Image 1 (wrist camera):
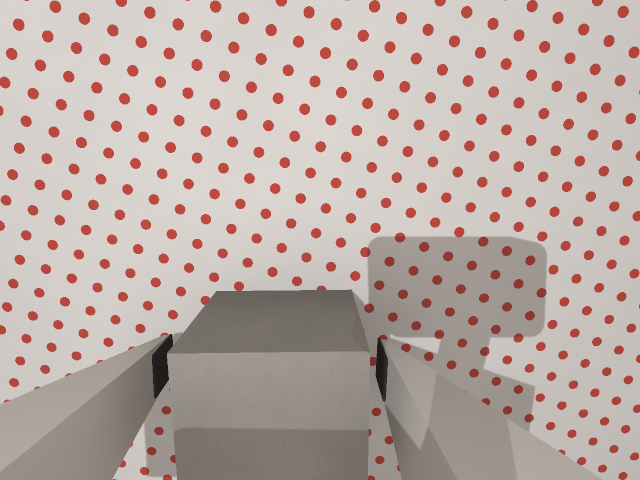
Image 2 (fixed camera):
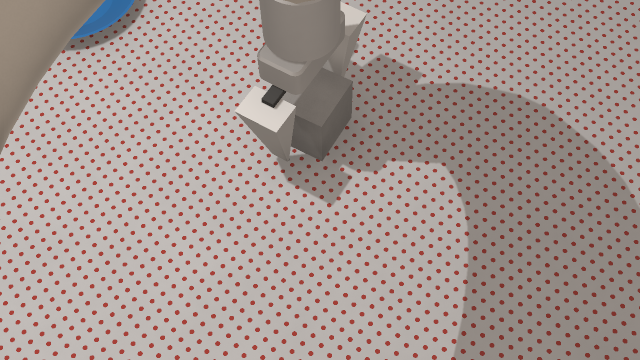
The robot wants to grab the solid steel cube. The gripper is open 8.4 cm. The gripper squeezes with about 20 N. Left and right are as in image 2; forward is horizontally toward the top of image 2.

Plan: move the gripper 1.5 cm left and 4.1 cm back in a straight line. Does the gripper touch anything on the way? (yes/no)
yes
